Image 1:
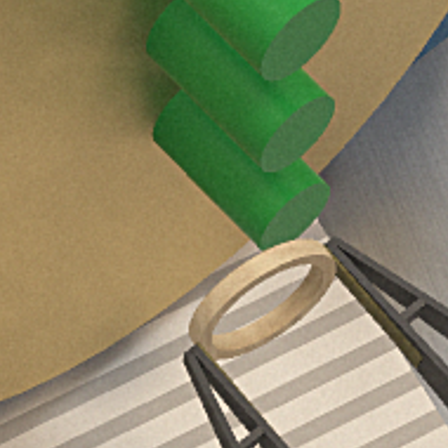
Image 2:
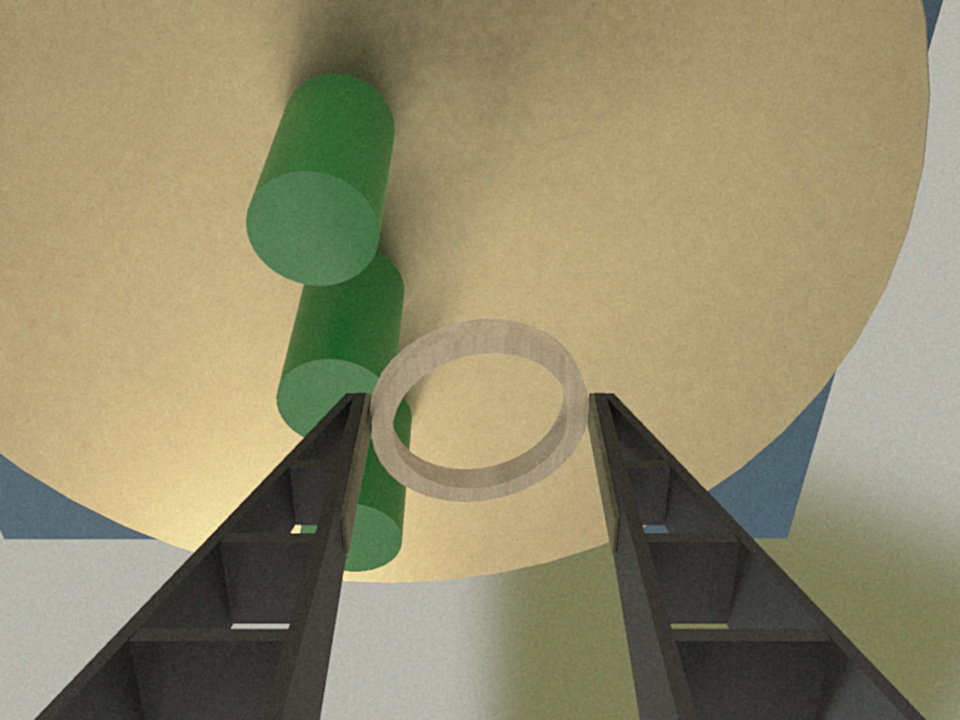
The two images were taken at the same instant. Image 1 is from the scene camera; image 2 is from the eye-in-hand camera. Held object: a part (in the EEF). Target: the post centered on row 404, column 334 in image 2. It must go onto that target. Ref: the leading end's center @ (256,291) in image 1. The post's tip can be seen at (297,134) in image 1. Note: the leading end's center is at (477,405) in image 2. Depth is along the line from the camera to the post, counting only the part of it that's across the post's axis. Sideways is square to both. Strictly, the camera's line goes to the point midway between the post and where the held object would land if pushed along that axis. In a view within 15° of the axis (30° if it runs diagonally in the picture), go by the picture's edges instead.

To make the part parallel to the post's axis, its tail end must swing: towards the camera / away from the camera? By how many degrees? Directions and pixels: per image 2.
1.5 degrees away
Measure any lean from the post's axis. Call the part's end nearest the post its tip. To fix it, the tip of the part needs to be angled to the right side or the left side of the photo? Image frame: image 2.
It needs to be angled to the right side.
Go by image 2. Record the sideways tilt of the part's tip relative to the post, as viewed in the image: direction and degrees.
Left, 8.7°
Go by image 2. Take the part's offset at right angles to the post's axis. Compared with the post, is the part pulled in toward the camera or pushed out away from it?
Pulled in
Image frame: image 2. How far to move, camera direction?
18 mm away from the camera.
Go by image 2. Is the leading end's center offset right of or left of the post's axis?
right
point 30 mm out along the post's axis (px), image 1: (391,226)
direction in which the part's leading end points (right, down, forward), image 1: [-0.52, -0.78, 0.34]
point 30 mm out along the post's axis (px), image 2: (312,525)
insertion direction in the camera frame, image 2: [0.00, -0.62, 0.78]
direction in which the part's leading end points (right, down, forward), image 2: [-0.15, -0.61, 0.78]
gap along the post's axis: 1.7 cm
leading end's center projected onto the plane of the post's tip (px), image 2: (477,341)
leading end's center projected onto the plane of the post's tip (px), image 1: (205,239)
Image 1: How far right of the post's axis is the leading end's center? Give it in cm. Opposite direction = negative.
-3.0
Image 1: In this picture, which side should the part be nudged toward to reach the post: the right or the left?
It should be nudged toward the right.
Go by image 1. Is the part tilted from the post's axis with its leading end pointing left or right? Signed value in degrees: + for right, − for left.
8.4
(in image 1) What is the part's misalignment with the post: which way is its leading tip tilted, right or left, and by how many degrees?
Right, 8.4 degrees
